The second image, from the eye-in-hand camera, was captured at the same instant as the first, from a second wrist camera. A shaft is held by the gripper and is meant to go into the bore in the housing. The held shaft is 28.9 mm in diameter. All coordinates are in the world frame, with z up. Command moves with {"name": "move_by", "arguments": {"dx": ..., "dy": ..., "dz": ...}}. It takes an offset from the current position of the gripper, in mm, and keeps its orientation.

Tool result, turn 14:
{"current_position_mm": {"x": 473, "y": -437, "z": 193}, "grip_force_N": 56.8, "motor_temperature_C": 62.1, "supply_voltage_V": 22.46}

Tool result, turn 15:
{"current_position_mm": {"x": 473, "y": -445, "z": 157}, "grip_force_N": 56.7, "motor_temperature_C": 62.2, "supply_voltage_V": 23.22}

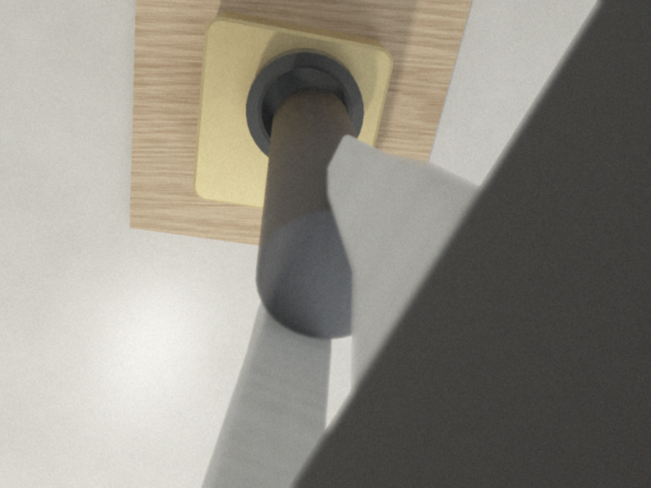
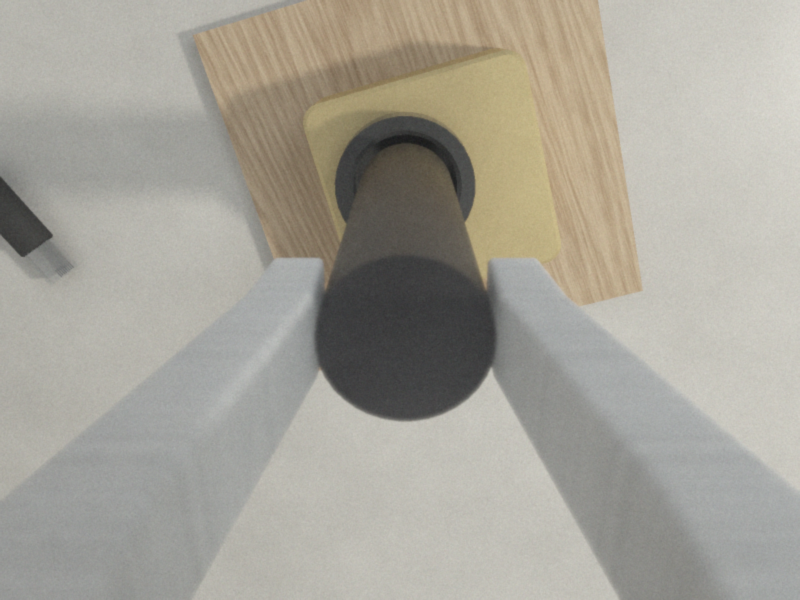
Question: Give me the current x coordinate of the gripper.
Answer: 473 mm
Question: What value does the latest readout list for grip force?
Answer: 56.7 N
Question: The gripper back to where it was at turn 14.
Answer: {"name": "move_by", "arguments": {"dx": 0, "dy": 8, "dz": 36}}
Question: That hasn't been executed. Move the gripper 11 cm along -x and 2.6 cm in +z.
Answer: {"name": "move_by", "arguments": {"dx": -110, "dy": 0, "dz": 26}}
